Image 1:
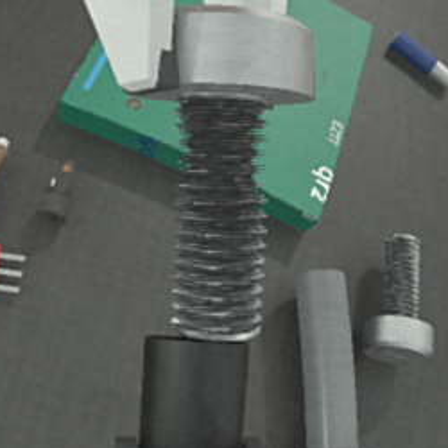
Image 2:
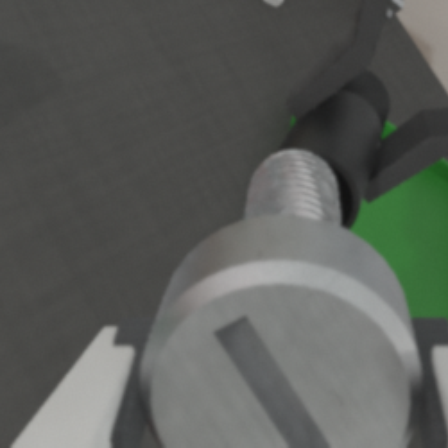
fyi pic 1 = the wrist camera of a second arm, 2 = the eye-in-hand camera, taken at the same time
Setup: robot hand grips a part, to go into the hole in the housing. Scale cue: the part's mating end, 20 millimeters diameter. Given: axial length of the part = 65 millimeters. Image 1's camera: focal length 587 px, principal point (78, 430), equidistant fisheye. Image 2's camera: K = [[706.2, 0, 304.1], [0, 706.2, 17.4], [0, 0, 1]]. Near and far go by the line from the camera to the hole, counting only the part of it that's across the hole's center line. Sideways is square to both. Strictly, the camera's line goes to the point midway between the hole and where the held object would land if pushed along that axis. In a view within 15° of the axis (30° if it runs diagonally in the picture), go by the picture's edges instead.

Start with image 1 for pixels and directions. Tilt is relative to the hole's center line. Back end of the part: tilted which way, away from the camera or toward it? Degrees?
Toward the camera, 14°
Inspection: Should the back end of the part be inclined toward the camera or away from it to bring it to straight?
The back end should be inclined 14° away from the camera.
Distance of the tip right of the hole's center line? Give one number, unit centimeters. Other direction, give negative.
0.40
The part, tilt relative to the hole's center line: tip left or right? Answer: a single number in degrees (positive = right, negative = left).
1
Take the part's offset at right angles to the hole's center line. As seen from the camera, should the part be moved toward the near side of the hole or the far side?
near
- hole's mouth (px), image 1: (197, 339)
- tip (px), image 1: (216, 329)
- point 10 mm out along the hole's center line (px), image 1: (199, 293)
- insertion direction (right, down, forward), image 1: [-0.03, 0.98, 0.22]
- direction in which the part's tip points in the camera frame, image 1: [0.03, 0.90, 0.44]
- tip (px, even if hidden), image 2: (293, 189)
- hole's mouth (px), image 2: (309, 197)
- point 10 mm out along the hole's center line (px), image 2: (298, 222)
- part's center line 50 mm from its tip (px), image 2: (284, 328)
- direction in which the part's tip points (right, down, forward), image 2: [0.01, -0.18, 0.98]
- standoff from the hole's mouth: 0.23 cm
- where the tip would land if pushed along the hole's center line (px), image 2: (296, 184)
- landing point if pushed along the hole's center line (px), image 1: (215, 340)
